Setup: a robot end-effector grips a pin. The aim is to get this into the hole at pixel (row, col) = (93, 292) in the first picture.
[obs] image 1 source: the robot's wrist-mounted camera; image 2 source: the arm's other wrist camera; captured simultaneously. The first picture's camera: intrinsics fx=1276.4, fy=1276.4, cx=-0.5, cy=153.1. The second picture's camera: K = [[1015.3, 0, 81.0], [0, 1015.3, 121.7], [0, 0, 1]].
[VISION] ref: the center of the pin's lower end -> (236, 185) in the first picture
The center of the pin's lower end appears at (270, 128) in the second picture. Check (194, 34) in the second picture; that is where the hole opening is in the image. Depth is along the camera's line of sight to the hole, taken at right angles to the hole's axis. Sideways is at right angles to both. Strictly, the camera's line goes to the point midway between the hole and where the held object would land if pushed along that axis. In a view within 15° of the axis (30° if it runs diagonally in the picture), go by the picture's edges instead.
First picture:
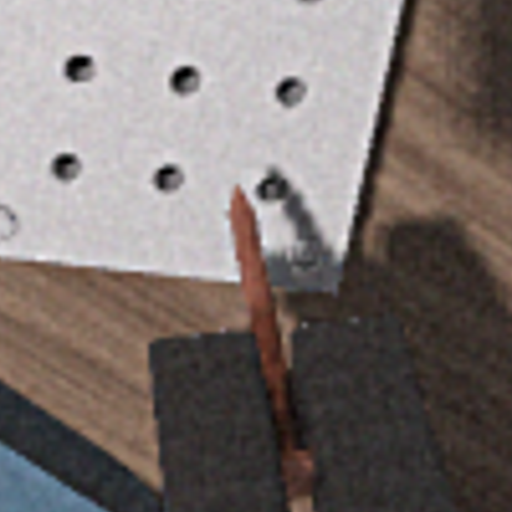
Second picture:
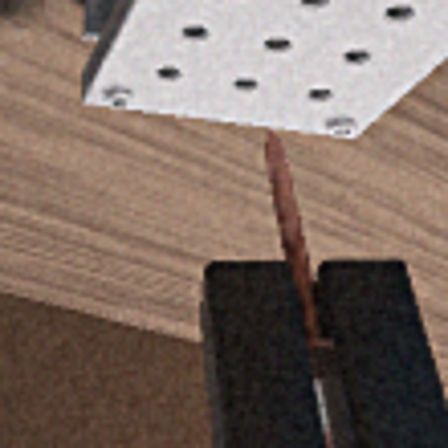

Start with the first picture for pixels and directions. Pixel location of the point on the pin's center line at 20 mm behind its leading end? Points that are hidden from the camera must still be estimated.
(262, 317)
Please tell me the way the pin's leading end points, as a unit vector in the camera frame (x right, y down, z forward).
[0.00, -0.68, 0.74]
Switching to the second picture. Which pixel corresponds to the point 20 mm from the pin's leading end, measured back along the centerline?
(291, 233)
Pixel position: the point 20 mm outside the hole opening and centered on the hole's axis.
(197, 151)
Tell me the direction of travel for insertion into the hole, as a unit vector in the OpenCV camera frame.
[0.03, -0.90, 0.44]
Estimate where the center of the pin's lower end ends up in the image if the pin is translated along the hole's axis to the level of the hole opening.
(263, 21)
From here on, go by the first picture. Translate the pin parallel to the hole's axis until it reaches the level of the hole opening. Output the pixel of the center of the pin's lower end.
(215, 132)
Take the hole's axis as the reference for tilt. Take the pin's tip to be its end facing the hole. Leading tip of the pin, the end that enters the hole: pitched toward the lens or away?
Toward the lens
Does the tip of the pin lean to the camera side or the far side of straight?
It leans to the camera side, by 20°.
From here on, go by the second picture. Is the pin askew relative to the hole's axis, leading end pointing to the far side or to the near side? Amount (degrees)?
21° to the far side
